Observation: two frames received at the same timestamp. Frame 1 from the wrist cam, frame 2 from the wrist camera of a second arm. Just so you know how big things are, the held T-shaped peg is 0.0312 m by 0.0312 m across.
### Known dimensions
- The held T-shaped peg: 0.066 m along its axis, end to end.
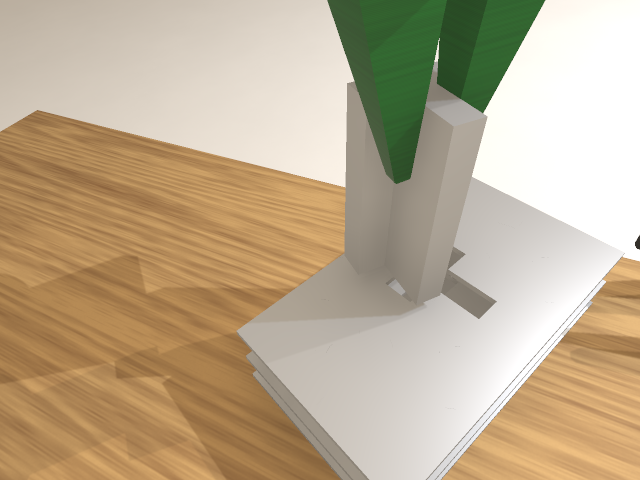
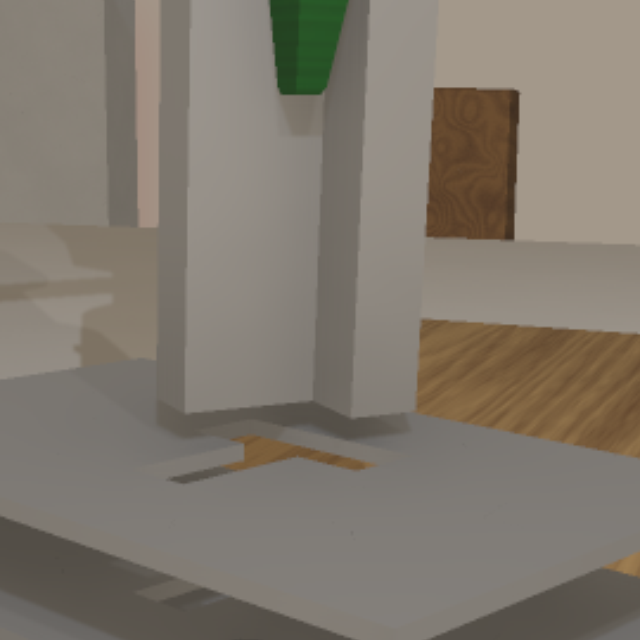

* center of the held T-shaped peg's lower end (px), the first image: (402, 269)
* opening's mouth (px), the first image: (449, 283)
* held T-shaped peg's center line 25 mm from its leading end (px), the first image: (411, 216)
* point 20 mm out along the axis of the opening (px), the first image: (458, 245)
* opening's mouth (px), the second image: (247, 455)
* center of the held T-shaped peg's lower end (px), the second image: (268, 396)
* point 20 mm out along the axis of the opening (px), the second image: (247, 309)
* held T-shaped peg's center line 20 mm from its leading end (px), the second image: (272, 260)
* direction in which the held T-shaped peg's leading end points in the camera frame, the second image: [-0.05, 0.97, 0.25]
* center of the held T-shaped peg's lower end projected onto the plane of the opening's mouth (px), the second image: (268, 428)
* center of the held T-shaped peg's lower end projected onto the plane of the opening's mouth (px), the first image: (402, 277)

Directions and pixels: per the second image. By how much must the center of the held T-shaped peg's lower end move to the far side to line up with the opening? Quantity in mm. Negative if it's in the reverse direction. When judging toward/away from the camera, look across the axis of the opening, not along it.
-16.4

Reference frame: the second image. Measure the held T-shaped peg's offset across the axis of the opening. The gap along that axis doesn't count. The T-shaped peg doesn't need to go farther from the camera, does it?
No, it doesn't.

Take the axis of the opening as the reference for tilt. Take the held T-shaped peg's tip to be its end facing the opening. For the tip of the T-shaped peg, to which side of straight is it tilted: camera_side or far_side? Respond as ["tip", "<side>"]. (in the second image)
["tip", "far_side"]

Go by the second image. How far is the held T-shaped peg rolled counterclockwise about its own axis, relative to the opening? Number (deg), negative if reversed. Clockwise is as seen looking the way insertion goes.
-16

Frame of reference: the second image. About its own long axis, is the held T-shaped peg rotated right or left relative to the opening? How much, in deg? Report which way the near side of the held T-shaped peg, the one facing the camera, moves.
16° left

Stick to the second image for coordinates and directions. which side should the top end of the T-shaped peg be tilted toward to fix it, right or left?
left

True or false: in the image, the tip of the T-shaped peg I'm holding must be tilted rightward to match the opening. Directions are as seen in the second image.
True

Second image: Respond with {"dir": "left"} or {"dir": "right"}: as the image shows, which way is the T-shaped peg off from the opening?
{"dir": "right"}

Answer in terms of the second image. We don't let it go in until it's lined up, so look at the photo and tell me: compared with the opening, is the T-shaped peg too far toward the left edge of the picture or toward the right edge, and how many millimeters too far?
Toward the right edge, 2.9 mm

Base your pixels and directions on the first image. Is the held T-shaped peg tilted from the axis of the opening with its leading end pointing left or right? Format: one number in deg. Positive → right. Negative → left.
-2

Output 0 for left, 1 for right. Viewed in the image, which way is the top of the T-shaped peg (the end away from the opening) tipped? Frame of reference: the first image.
1
